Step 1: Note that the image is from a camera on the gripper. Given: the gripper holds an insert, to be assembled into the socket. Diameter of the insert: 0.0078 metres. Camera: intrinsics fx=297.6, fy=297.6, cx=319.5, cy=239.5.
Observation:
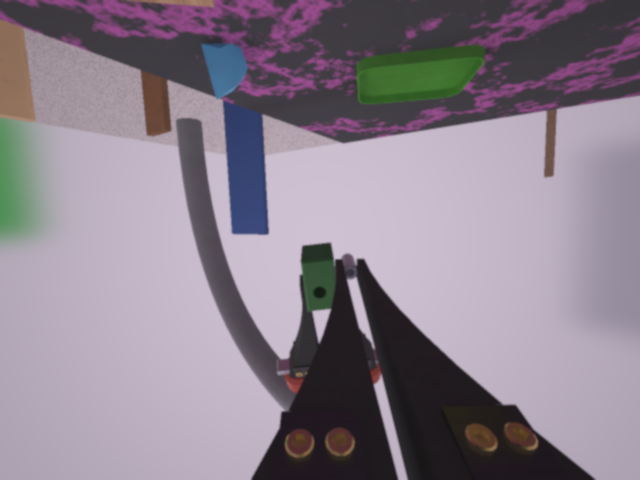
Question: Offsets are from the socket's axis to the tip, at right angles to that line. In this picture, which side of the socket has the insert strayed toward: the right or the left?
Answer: It has strayed toward the right.
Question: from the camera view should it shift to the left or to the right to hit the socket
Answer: to the left
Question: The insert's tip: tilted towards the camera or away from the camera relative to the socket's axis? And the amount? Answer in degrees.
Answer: 3° away
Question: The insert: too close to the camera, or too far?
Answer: Too close
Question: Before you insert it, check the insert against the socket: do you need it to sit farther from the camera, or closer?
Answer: Farther
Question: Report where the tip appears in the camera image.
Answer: (347, 259)
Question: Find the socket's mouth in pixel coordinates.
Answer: (319, 292)
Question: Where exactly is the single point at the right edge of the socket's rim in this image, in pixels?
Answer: (326, 291)
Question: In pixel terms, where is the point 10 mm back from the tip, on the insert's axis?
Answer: (348, 266)
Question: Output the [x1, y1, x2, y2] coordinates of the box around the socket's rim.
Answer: [312, 286, 326, 298]
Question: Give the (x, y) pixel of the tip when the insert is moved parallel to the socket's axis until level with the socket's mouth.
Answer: (347, 259)
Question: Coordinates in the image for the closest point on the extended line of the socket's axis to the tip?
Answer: (319, 293)
